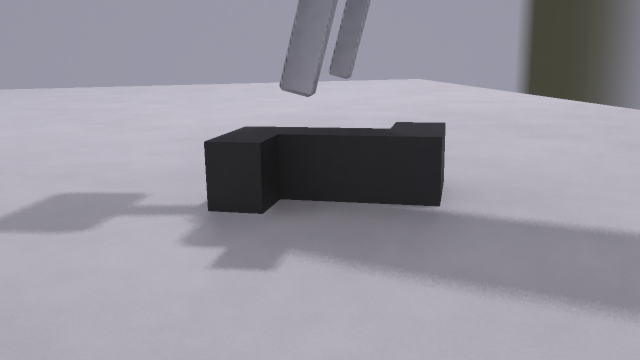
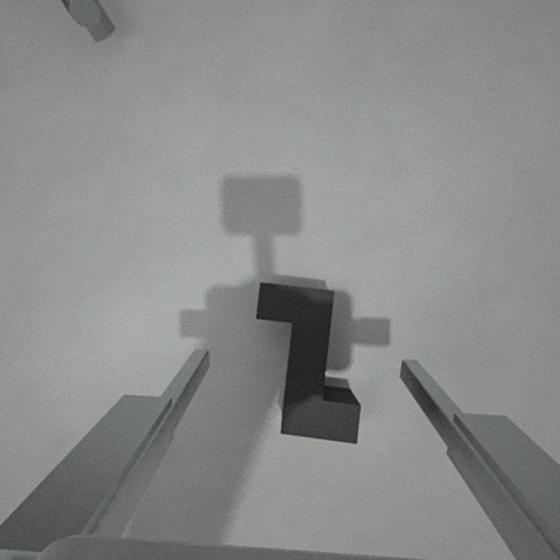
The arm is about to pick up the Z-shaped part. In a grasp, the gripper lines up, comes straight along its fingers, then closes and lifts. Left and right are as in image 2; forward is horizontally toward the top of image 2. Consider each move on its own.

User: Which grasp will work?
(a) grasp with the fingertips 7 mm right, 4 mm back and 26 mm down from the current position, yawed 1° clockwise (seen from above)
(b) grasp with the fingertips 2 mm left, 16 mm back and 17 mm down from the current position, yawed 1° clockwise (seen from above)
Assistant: (a)

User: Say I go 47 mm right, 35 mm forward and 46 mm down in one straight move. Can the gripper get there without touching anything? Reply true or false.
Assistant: false

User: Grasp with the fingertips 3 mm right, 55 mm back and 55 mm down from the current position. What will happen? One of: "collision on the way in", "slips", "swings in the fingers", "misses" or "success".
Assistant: collision on the way in
